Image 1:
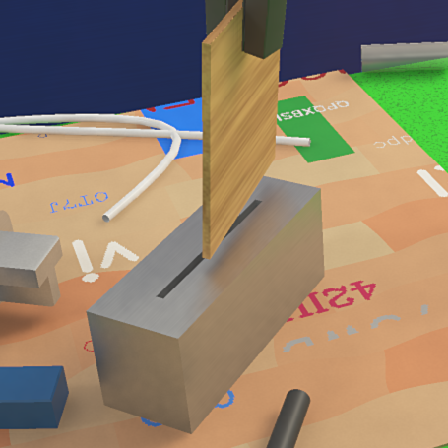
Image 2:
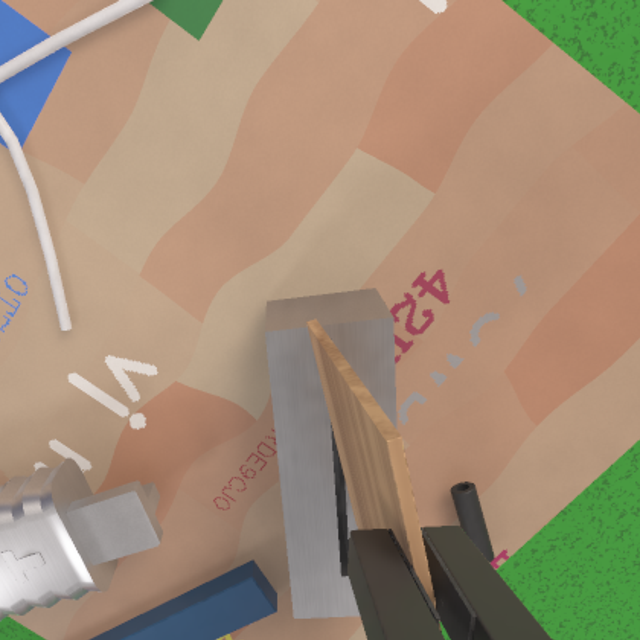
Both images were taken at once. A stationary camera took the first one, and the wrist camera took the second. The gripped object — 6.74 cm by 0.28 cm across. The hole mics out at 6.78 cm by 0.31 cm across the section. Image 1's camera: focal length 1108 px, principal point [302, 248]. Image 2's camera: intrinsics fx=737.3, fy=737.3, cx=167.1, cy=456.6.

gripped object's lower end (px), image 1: [240, 205]
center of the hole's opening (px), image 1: [212, 245]
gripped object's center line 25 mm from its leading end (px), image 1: [242, 147]
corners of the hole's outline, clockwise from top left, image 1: [155, 296], [255, 199], [262, 201], [163, 298]
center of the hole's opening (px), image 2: [340, 484]
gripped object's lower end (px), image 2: [337, 427]
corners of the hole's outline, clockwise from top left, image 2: [327, 381], [338, 380], [350, 576], [341, 576]
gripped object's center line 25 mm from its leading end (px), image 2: [357, 464]
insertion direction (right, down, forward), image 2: [0.13, -0.41, 0.90]
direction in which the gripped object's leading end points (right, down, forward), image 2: [0.00, -0.42, 0.91]
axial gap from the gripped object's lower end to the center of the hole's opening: 5.1 mm
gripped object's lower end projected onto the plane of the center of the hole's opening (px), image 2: [336, 421]
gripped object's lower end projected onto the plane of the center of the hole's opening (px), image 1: [242, 216]

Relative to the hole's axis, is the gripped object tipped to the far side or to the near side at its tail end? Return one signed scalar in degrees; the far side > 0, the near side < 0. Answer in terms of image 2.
2

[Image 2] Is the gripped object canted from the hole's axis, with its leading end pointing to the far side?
no

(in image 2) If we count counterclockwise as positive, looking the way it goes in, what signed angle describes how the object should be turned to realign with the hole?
-9°

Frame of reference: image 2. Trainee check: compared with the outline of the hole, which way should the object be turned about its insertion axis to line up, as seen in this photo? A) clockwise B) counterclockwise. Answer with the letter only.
A

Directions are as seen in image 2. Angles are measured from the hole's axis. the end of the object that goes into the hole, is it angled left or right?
left

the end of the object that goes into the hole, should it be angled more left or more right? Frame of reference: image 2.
right

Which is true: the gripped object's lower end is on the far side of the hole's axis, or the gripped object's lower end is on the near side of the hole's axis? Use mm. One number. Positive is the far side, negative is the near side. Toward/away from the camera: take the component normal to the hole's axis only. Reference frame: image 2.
-20.9

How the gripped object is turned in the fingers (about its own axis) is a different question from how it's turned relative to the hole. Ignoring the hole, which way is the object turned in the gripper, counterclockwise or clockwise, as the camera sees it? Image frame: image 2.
It's turned counterclockwise in the gripper.

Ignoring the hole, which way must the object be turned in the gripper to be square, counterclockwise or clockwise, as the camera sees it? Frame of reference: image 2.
It must be turned clockwise in the gripper.

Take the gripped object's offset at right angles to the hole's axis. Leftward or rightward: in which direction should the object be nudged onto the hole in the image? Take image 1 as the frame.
Leftward

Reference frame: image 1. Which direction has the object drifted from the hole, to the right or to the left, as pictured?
It has drifted to the right.

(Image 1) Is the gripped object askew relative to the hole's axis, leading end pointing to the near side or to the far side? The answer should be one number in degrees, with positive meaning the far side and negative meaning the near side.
5

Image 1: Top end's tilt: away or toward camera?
toward
